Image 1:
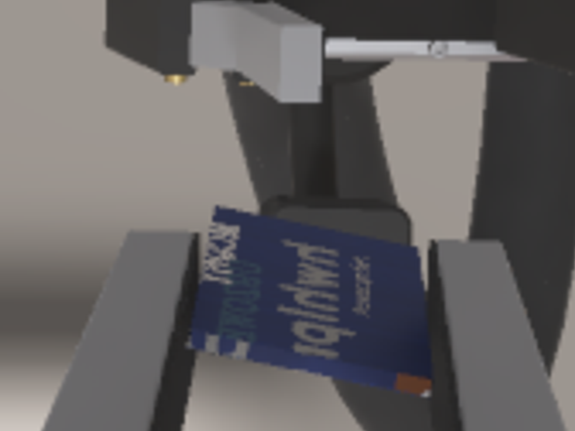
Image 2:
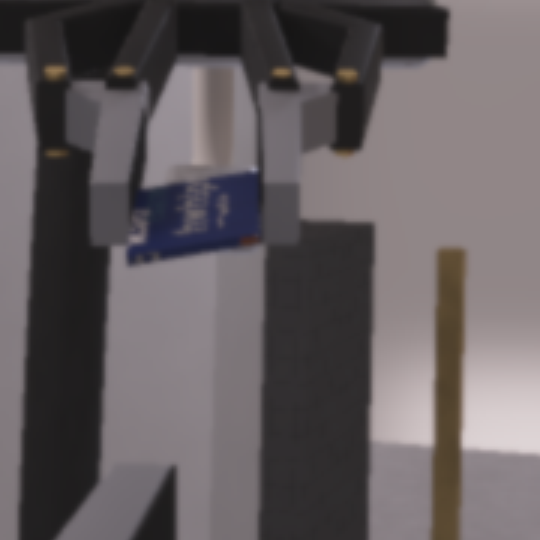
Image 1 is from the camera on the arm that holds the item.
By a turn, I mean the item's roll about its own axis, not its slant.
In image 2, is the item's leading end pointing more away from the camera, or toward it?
Toward
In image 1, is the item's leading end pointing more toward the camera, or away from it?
Away
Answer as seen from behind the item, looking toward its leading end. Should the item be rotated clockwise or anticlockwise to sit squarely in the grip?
Anticlockwise
